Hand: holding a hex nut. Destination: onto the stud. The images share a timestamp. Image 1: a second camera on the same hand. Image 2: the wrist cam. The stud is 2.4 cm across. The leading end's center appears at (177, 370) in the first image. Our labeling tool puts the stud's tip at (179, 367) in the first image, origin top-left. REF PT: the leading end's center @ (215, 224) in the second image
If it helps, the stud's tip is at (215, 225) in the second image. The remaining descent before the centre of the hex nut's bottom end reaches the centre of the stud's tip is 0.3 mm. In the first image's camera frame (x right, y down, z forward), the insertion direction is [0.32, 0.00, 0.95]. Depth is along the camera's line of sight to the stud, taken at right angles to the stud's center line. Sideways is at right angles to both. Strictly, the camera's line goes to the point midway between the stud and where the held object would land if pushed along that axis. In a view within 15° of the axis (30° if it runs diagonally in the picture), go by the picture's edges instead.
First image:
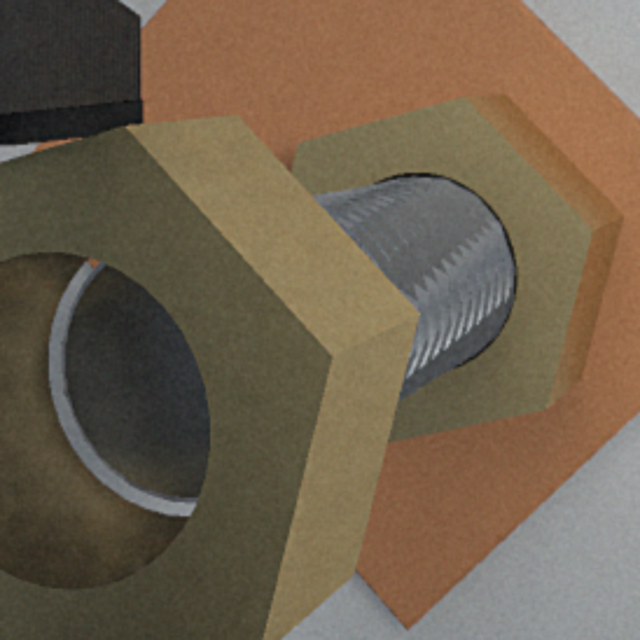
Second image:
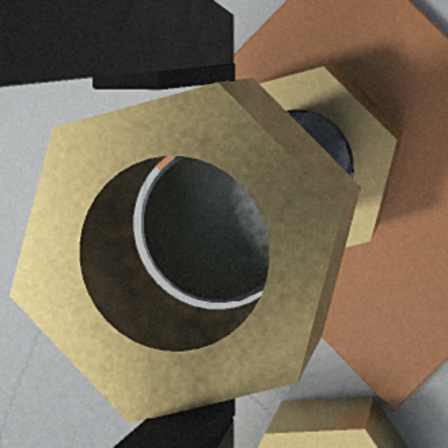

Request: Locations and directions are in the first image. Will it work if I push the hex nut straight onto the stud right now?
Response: Yes. It's lined up and straight, so push it straight on.
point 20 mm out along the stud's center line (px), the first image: (61, 414)
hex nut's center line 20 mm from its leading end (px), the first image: (58, 419)
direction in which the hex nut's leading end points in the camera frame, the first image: [0.33, -0.01, 0.95]
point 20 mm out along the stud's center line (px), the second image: (174, 254)
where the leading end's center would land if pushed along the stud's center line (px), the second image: (215, 224)
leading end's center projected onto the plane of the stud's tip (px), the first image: (179, 369)
